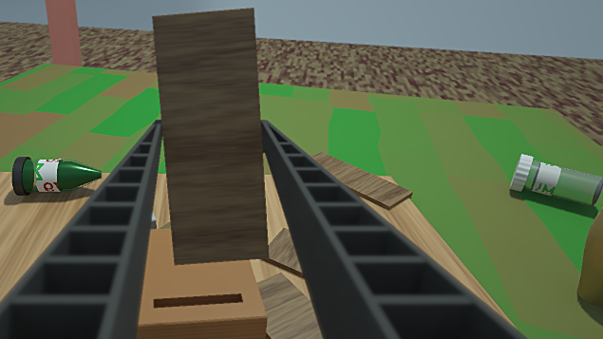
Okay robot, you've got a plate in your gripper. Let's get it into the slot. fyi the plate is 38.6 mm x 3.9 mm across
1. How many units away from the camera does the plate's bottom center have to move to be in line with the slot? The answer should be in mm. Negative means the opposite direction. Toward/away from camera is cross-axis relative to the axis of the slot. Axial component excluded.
4.4

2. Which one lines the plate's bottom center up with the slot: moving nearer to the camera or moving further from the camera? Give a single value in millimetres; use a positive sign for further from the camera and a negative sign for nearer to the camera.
4.4

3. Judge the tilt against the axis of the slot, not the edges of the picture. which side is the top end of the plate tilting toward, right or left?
left

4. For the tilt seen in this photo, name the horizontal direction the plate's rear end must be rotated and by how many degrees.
Right, 5.9°

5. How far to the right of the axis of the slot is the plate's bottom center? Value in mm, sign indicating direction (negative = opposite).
9.4

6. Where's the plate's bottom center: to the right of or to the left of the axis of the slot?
Right

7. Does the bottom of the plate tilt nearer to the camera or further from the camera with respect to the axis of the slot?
Nearer

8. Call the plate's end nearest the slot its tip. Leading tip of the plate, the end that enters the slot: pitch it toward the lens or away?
Away

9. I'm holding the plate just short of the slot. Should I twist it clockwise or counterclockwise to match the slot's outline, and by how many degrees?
Counterclockwise, 5.0 degrees.

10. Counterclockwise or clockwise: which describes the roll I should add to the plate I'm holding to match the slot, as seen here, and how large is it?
Counterclockwise, 5.0°.

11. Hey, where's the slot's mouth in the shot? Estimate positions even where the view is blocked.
[198, 300]

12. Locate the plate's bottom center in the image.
[221, 260]

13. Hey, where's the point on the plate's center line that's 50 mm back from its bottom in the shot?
[212, 139]

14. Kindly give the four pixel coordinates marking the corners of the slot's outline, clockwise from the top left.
[153, 299], [241, 293], [243, 302], [153, 308]

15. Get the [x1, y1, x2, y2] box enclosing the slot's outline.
[153, 293, 243, 308]

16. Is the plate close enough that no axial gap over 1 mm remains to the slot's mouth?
No

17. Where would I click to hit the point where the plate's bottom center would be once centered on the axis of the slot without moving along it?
[198, 252]

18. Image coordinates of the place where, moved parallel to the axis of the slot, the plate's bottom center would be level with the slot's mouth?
[219, 309]
